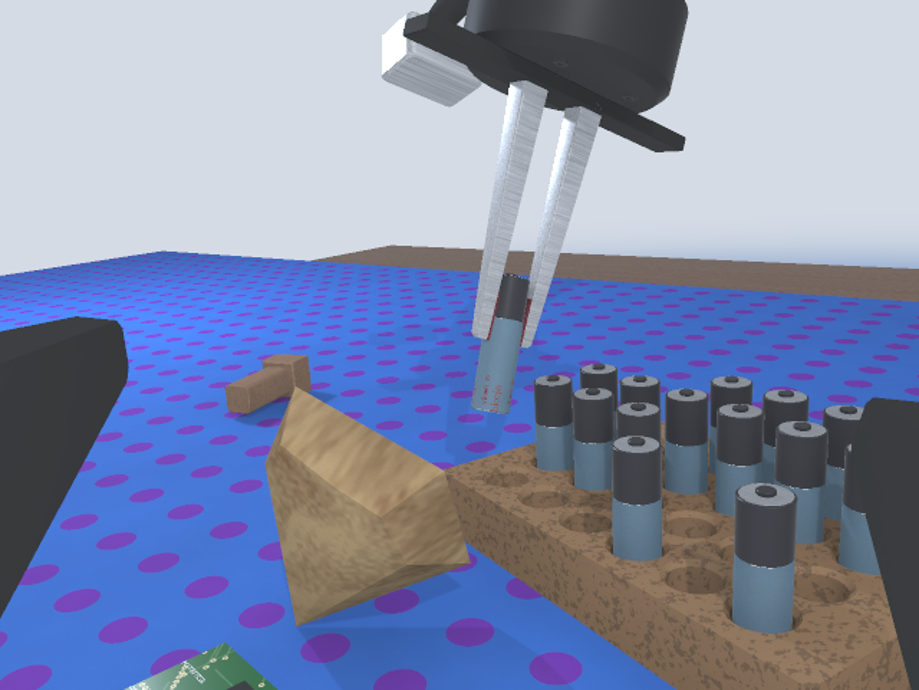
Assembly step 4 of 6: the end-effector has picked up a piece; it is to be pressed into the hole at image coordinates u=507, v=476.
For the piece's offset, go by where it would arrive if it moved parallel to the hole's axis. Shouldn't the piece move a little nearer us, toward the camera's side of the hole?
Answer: Yes

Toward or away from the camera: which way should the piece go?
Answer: Toward the camera

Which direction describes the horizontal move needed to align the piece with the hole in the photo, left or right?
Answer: Right

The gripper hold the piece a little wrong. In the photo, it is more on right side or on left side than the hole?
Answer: Left side

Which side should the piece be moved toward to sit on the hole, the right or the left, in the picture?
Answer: right

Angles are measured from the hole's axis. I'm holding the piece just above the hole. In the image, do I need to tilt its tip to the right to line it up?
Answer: Yes

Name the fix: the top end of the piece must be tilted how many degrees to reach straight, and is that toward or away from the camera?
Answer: 18 degrees toward the camera

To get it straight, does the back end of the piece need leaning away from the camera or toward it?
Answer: Toward the camera

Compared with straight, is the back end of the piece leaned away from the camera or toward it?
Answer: Away from the camera
